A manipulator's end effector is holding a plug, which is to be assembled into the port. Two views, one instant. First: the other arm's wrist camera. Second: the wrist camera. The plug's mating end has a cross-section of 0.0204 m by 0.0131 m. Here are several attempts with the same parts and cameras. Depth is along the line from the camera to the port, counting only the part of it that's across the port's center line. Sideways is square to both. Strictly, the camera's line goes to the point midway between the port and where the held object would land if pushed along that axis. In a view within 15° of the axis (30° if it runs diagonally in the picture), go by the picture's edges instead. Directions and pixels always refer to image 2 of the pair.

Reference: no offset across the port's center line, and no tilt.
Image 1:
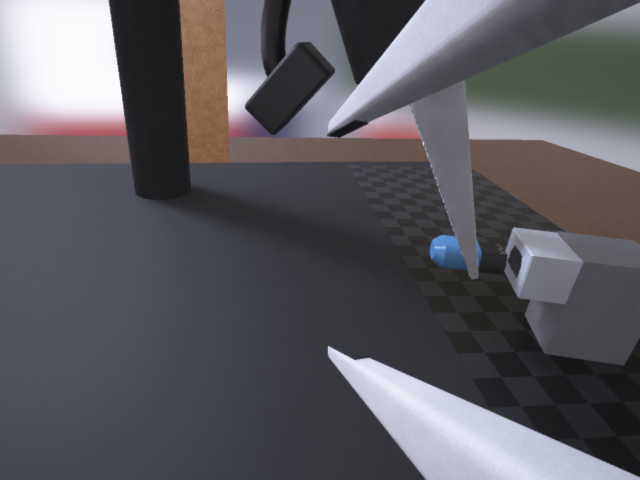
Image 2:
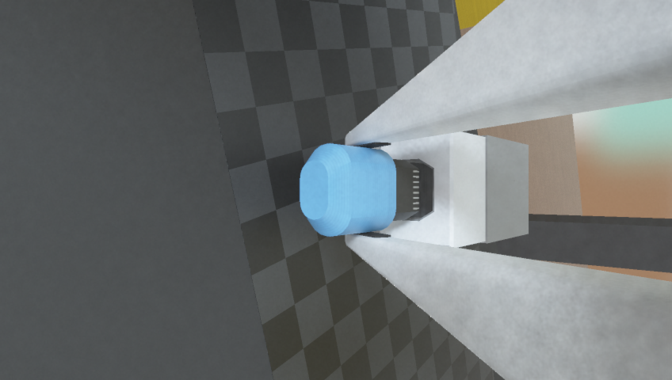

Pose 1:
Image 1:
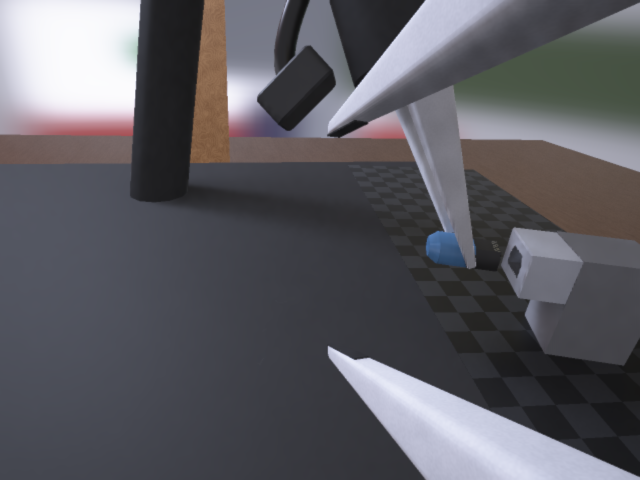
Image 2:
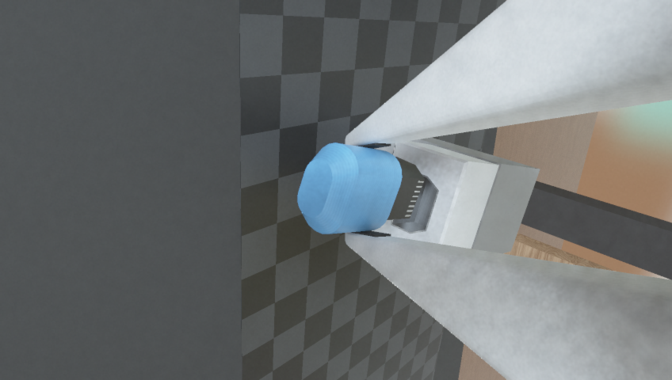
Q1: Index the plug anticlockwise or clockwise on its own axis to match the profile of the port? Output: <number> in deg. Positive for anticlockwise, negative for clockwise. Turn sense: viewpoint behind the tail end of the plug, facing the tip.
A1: 4
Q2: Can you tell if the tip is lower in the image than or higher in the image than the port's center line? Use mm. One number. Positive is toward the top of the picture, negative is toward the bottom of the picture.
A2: 4.6
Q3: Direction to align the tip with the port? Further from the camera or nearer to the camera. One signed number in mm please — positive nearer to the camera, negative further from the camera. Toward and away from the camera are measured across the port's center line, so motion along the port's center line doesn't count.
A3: -1.3
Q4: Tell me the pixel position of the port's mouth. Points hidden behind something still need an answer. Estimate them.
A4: (415, 203)
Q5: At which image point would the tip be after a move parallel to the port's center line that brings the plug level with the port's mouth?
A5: (418, 191)
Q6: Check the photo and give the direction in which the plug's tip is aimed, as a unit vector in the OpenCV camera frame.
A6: [0.64, 0.02, 0.77]

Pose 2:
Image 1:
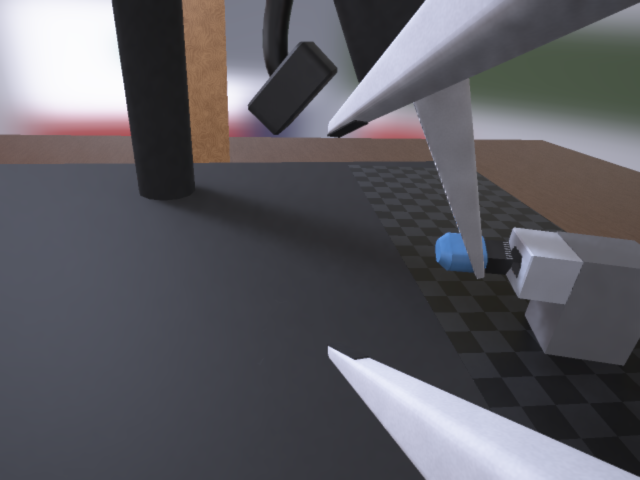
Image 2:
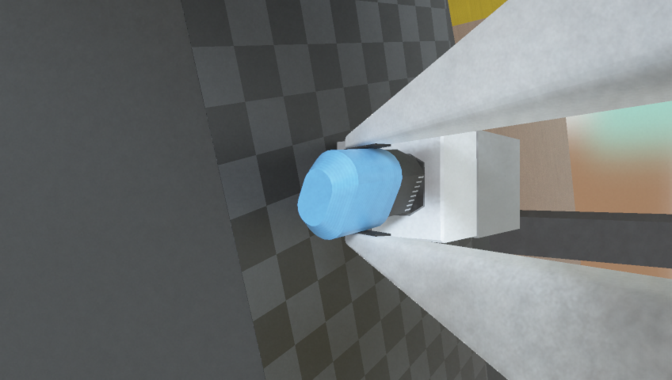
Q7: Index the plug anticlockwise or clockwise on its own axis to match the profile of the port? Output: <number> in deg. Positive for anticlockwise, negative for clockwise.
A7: 27
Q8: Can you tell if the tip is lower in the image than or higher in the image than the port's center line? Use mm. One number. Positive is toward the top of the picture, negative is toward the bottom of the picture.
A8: 0.2
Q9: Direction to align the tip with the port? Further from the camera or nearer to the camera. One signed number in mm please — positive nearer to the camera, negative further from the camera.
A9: -2.0
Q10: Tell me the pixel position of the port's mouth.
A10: (405, 184)
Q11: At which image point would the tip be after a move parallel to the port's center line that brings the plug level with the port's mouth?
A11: (410, 184)
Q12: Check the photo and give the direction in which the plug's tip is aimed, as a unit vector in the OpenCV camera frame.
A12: [0.64, -0.09, 0.76]

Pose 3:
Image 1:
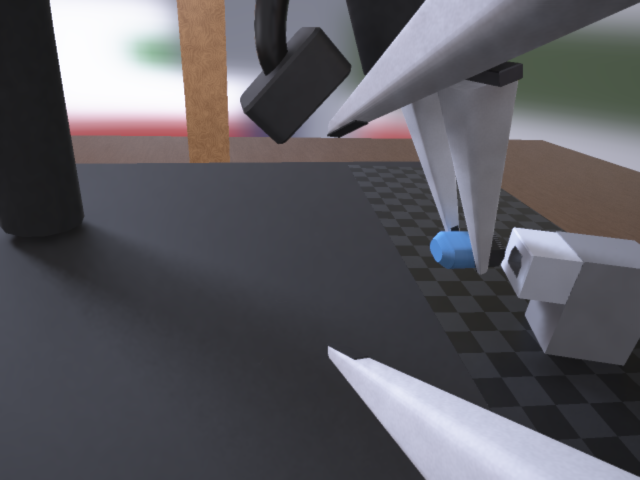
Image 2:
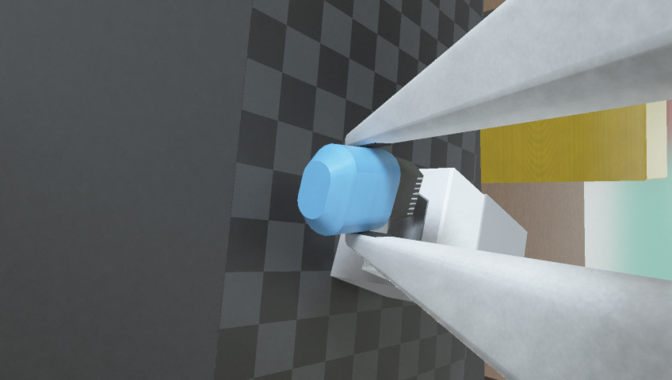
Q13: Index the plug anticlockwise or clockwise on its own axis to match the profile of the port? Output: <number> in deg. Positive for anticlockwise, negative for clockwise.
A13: 18
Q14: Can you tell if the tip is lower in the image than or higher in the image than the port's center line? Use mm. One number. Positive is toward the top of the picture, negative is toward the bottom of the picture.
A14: 7.8
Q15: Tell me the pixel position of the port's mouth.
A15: (407, 219)
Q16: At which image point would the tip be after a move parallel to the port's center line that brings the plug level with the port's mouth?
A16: (418, 201)
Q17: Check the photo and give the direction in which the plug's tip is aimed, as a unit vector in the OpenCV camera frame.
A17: [0.65, 0.00, 0.76]

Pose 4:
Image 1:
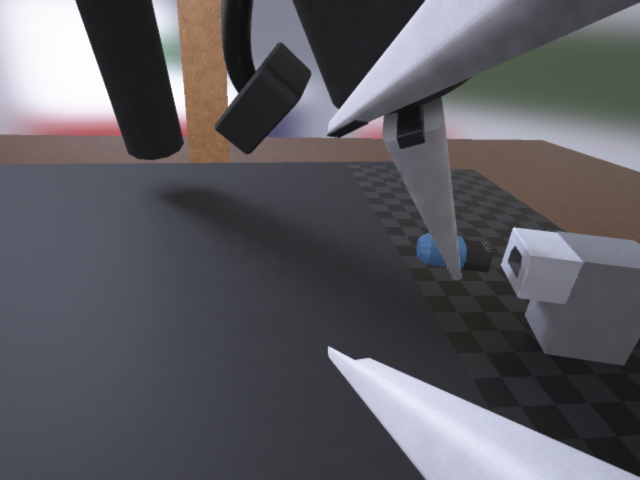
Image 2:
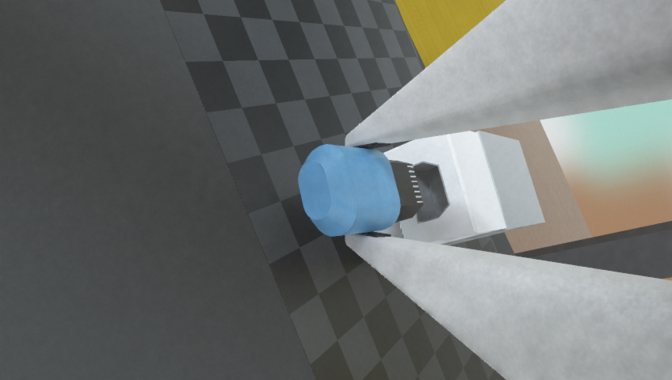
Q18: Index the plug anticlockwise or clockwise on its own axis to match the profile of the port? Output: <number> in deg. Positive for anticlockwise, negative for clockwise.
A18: 0
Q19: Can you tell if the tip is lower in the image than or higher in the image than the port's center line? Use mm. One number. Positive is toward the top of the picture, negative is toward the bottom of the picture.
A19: 0.3
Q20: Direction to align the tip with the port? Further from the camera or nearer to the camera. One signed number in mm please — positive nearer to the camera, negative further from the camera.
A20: -0.2
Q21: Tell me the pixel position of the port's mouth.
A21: (427, 190)
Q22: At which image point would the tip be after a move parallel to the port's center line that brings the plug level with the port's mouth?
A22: (427, 189)
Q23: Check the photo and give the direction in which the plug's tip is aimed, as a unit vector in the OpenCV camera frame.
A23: [0.64, 0.00, 0.77]
